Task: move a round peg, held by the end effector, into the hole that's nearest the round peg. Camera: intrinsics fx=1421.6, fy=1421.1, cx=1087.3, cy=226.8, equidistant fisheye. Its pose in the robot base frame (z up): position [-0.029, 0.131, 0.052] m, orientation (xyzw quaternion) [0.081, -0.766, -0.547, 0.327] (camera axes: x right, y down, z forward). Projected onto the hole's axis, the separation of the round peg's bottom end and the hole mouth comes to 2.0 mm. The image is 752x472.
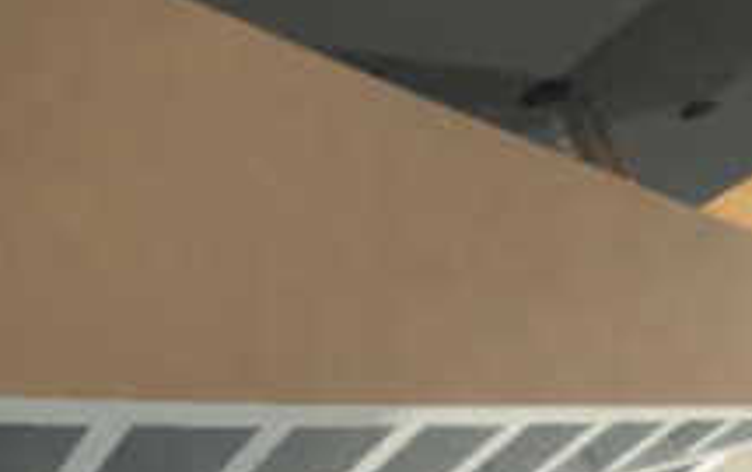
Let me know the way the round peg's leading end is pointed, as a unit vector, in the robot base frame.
[0.05, 0.08, -1.00]
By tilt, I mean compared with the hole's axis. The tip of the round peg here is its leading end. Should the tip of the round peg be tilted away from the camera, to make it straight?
No
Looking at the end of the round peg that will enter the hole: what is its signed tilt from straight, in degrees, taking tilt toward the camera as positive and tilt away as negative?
-3°
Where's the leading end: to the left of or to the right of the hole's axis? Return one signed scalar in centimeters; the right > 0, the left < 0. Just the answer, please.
+0.17
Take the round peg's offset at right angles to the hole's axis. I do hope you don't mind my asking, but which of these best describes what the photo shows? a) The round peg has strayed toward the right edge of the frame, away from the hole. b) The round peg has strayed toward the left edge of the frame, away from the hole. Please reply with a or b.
a
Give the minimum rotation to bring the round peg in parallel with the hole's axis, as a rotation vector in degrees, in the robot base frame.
[-4, 3, 0]
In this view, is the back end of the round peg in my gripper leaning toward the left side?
No
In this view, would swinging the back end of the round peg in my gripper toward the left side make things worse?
No
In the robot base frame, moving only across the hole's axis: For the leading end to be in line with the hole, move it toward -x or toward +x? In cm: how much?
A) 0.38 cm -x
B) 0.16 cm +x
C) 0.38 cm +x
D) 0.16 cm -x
B
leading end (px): (571, 106)
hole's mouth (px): (546, 93)
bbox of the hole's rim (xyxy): [518, 78, 573, 107]
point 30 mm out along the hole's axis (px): (665, 422)
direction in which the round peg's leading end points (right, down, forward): [-0.49, -0.85, 0.21]
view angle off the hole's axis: 66°
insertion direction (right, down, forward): [-0.41, -0.89, 0.19]
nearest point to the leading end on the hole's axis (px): (552, 113)
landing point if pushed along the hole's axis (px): (564, 86)
